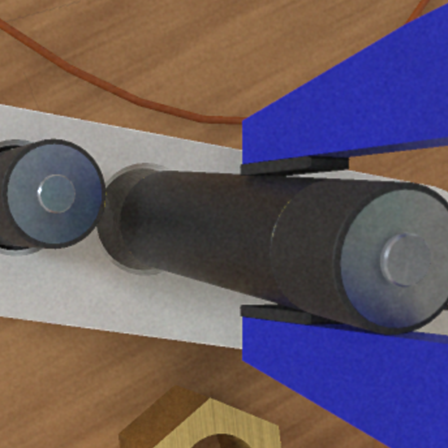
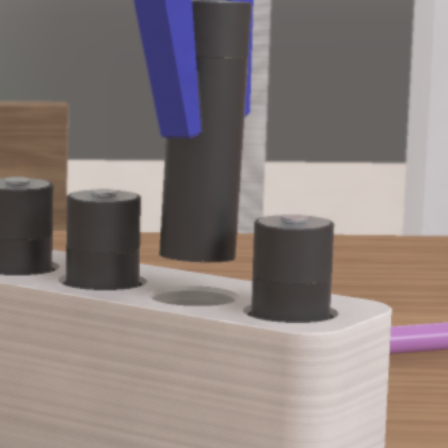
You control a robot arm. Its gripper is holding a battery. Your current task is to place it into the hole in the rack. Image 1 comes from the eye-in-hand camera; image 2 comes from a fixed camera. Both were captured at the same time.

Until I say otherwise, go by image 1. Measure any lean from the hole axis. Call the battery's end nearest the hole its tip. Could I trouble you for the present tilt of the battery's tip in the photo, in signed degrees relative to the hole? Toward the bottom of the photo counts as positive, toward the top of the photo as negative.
-4.7°
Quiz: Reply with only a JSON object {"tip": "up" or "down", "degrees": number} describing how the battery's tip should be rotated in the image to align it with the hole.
{"tip": "down", "degrees": 4.7}
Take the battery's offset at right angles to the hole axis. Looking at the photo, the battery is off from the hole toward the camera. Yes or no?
Yes
